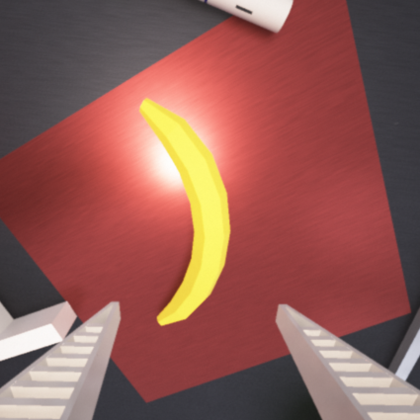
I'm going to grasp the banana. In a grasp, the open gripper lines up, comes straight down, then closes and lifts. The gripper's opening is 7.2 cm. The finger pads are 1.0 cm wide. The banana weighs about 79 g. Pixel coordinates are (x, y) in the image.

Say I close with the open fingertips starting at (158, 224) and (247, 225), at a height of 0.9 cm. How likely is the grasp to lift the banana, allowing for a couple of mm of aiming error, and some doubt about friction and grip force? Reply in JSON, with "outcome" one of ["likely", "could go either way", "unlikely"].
{"outcome": "likely"}
